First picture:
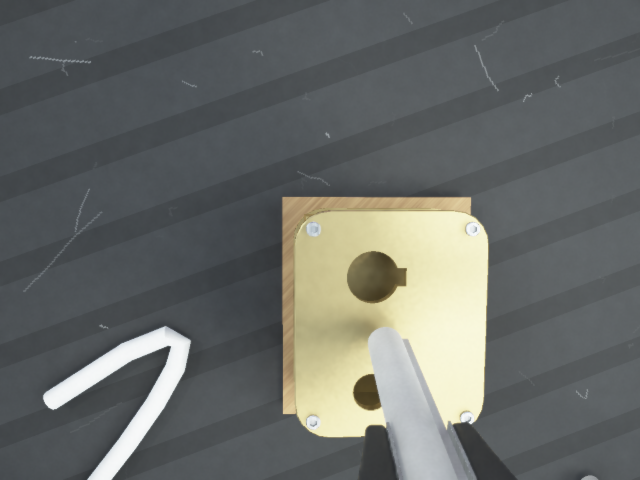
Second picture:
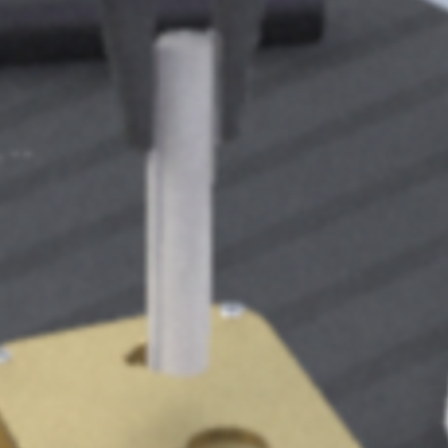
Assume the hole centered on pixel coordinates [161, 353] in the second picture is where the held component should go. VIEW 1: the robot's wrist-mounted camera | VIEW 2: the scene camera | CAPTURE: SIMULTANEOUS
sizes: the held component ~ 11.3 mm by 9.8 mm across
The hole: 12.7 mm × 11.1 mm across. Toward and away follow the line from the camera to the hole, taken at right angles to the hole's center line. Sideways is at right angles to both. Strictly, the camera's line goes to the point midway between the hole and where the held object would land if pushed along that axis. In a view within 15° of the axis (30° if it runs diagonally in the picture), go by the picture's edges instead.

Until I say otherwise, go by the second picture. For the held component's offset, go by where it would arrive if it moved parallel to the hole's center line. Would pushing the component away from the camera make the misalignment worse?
No

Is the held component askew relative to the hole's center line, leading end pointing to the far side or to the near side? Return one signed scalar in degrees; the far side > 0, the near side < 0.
-8.3

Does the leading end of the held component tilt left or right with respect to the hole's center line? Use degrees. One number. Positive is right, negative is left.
-0.8

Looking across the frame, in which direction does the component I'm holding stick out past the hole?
To the right.
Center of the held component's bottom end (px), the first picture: [385, 343]
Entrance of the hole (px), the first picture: [371, 392]
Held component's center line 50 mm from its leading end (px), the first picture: [419, 456]
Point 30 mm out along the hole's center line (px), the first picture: [392, 440]
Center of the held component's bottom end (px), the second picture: [182, 365]
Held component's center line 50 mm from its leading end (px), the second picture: [185, 110]
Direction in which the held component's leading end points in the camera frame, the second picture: [0.00, 0.95, 0.31]
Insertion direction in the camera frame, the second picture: [0.02, 0.90, 0.44]
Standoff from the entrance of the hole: 8.3 mm
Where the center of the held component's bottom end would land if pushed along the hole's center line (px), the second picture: [182, 403]
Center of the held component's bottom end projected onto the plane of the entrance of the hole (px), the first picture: [379, 335]

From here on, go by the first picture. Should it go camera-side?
No.
